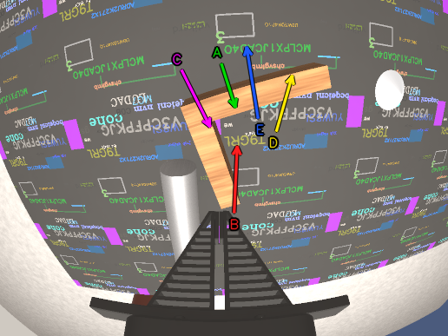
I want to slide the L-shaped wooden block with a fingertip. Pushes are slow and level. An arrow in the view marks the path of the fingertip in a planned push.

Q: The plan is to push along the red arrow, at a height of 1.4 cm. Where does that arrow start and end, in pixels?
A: From (234, 212) to (237, 146)

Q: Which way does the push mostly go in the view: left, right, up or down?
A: up

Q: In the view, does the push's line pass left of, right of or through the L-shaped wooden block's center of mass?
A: Through it

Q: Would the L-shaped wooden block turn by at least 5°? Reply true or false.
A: false
